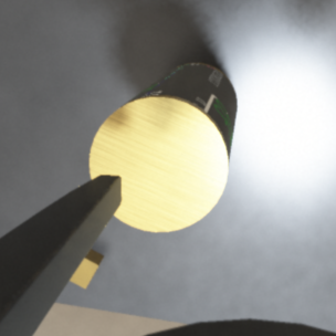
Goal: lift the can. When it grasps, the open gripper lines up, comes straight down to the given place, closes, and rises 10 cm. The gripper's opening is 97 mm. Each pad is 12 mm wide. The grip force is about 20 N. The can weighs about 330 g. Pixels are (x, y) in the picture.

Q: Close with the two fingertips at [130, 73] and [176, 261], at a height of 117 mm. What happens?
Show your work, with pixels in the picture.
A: Way in: clear.
The fingers overlap it by 5 mm from their tips.
Width at the pads: 65 mm
Once gripped, the pads press on it head-on.
Weight: about 330 g
Center of mass: [181, 127], 5 mm horizontally from the middle of where it's gripped
The pads can hold that.
Answer: It's held firmly, and lifts cleanly.
